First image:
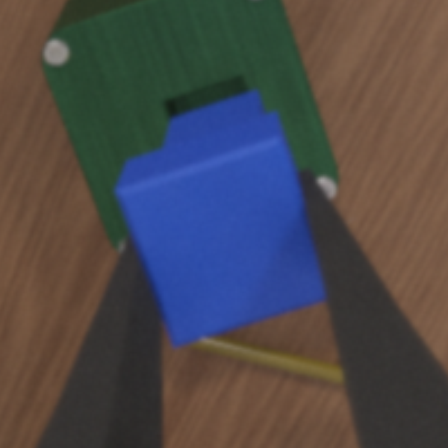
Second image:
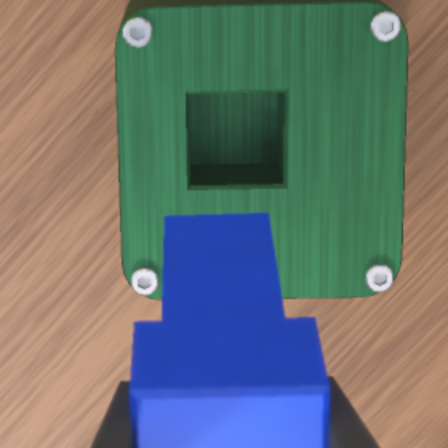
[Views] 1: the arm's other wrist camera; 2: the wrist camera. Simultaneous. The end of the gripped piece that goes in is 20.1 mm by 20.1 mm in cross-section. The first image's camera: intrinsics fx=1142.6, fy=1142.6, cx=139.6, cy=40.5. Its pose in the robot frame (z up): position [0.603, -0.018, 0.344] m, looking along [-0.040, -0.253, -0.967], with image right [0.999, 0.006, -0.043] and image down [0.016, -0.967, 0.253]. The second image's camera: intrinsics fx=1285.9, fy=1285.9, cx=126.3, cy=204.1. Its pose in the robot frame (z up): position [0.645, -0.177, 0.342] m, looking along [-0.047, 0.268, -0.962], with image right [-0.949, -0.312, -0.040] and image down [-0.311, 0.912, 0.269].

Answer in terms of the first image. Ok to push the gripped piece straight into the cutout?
No. Swing the gripped piece's back end 7° to the far side, pivoting on its tip. Shift the gripped piece 3.0 mm left and 13.3 mm to the far side. Then slide it straight in.
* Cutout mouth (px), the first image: (215, 127)
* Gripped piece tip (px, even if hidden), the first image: (229, 145)
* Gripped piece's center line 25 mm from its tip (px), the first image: (228, 173)
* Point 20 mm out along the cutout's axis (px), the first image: (217, 153)
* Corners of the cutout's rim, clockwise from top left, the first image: (163, 103), (241, 78), (266, 151), (190, 175)
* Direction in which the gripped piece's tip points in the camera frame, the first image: [0.08, -0.13, 0.99]
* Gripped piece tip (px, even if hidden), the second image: (217, 259)
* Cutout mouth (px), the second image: (237, 140)
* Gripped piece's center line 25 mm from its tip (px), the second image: (221, 319)
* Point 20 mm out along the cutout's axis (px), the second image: (241, 160)
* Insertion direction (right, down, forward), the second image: [0.04, -0.27, 0.96]
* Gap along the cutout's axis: 51.7 mm
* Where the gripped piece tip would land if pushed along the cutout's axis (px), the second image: (211, 191)
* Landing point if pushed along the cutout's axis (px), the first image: (222, 79)
